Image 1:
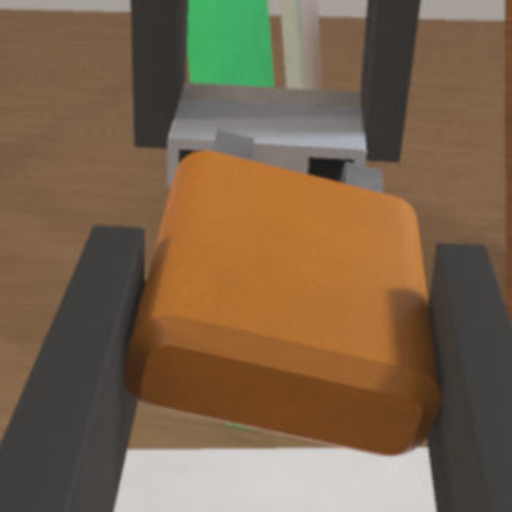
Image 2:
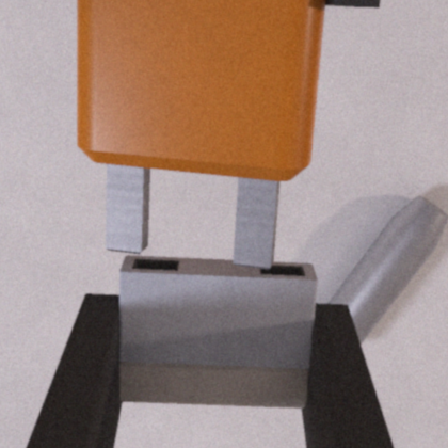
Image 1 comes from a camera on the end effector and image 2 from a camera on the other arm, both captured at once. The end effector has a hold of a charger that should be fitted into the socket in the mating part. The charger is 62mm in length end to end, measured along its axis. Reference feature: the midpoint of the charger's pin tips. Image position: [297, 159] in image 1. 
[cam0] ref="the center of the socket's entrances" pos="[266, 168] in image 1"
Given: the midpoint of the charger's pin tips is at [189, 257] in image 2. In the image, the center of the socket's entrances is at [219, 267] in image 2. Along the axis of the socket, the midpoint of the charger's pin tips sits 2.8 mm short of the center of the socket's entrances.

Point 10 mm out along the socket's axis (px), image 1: [263, 197]
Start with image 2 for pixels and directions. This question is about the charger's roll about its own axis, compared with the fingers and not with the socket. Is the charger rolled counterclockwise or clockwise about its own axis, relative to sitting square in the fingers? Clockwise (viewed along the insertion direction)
Clockwise
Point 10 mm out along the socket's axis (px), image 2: [222, 212]
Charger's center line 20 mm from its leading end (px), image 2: [194, 139]
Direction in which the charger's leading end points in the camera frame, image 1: [-0.02, -0.46, 0.89]
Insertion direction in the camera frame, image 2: [-0.06, 0.95, 0.30]
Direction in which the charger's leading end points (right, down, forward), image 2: [-0.06, 0.95, 0.30]
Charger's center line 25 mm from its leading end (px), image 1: [292, 236]
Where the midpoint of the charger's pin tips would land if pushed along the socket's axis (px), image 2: [188, 272]
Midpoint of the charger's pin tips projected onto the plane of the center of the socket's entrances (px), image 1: [297, 151]
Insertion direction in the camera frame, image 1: [-0.02, -0.46, 0.89]
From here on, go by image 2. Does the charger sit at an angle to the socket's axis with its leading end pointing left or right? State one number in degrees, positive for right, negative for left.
0
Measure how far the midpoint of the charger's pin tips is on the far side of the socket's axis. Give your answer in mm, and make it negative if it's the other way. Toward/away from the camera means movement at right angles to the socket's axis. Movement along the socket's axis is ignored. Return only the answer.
-3.6
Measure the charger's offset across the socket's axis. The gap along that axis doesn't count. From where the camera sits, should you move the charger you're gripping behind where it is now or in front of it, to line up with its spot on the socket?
Behind
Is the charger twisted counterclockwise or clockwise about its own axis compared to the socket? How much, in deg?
12° clockwise
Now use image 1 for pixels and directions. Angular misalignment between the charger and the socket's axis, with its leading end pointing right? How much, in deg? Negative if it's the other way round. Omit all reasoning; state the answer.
0
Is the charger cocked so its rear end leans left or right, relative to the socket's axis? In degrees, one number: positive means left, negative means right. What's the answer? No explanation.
0
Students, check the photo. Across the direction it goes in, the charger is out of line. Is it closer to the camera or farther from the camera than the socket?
Closer
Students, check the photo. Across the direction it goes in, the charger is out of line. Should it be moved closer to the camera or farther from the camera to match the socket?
Farther
